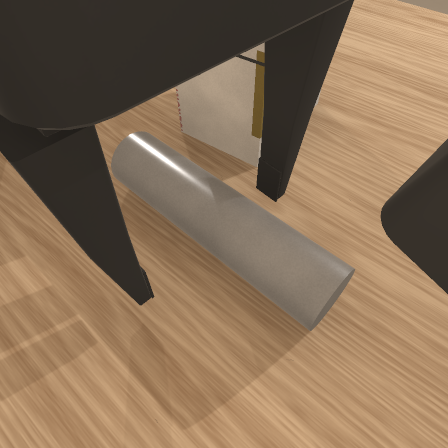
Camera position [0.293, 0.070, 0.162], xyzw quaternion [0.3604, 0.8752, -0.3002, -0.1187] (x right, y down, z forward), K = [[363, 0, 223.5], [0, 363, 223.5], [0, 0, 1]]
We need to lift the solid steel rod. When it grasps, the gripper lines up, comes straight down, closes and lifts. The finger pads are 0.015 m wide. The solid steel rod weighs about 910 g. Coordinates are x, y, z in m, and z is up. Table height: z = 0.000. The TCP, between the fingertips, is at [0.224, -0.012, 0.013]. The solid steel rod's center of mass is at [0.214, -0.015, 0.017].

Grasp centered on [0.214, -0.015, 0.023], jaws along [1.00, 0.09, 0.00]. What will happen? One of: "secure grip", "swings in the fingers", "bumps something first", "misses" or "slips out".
slips out
